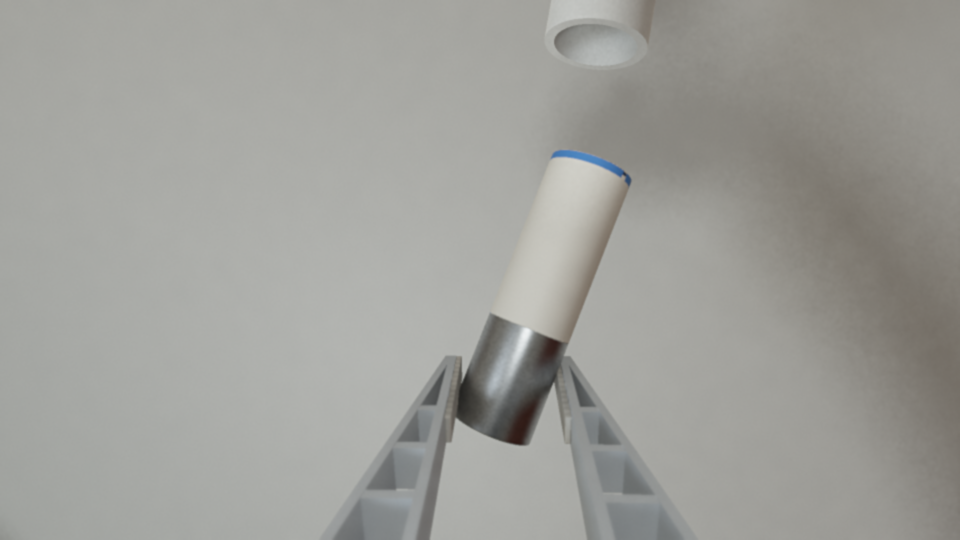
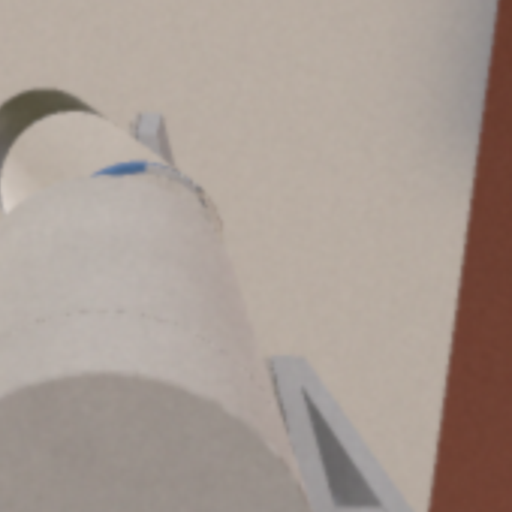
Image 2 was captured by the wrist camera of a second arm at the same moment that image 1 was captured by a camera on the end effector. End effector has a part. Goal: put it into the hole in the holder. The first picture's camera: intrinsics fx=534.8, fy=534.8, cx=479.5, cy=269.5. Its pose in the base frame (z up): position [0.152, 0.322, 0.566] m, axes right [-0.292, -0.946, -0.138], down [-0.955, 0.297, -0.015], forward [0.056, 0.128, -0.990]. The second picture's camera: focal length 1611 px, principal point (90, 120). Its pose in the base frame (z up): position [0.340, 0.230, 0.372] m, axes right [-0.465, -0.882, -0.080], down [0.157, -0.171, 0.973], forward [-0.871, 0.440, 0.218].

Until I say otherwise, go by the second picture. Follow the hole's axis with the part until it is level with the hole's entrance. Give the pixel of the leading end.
(146, 331)

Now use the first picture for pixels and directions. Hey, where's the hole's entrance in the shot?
(594, 46)

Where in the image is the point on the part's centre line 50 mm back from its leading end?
(519, 351)

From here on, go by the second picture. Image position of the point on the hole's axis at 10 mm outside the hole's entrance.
(103, 283)

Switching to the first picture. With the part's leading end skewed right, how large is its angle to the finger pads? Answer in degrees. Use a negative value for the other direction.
+22

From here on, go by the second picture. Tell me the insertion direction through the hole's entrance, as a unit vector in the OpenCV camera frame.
[-0.01, 0.15, -0.99]

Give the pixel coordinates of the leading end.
(139, 252)

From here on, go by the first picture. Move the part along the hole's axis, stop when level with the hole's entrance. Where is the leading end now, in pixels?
(612, 44)

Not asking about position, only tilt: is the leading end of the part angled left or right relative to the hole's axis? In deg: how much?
Right, 11°

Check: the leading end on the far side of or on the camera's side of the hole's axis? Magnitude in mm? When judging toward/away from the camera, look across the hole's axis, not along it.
Camera's side, 1.7 mm

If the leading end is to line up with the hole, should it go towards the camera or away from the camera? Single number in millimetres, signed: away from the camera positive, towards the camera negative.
+1.7

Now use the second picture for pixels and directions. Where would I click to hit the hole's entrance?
(103, 309)

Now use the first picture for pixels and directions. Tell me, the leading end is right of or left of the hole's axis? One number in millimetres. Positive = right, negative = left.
+4.4

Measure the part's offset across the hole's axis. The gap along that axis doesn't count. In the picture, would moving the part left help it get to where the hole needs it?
Yes

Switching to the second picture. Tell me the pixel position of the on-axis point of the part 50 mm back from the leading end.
(64, 175)

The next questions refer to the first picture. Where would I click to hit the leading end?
(591, 167)

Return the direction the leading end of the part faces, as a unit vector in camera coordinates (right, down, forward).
[0.37, -0.93, 0.05]
